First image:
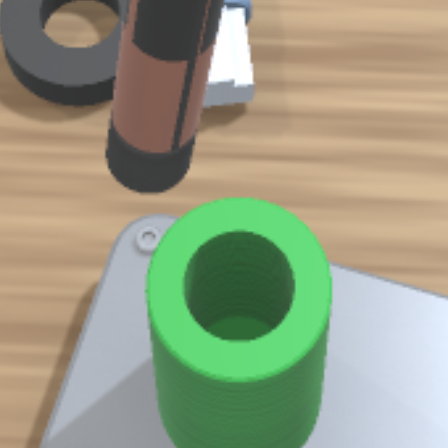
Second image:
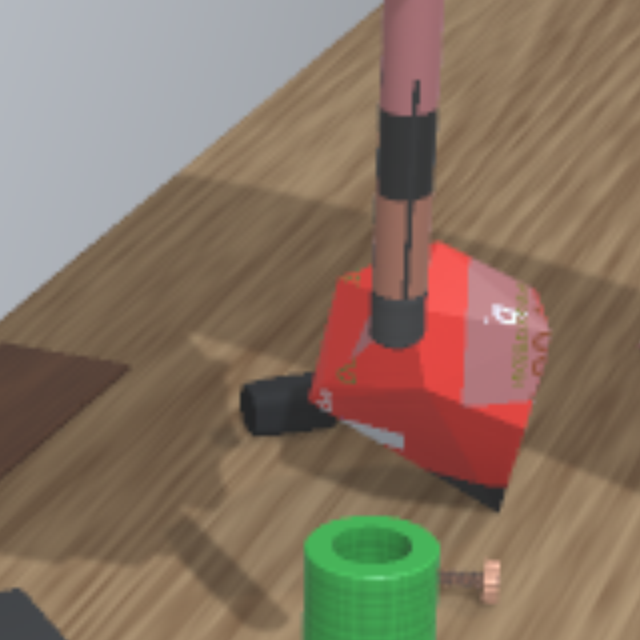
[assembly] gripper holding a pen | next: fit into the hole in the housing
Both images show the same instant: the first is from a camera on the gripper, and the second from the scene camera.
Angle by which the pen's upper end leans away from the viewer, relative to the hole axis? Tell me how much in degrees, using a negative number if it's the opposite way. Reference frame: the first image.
2
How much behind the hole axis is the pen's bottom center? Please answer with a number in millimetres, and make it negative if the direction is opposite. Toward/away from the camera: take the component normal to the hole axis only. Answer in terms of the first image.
1.0
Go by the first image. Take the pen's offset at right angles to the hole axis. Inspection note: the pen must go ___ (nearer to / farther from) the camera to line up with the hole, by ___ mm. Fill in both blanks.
Nearer to, 1.0 mm
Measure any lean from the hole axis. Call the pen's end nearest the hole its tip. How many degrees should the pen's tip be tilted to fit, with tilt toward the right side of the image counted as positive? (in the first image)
7°
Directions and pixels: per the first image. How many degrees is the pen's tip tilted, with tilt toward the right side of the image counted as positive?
-7°
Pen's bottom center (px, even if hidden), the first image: (147, 158)
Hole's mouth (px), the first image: (238, 285)
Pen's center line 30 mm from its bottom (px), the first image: (172, 16)
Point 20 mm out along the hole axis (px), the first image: (238, 221)
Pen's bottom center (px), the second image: (396, 338)
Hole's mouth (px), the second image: (371, 545)
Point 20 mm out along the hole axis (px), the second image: (375, 446)
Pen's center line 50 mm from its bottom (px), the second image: (410, 75)
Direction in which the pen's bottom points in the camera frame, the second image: [0.07, 0.79, 0.61]
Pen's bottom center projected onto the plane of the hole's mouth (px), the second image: (389, 520)
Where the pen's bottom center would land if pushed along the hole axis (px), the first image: (159, 282)
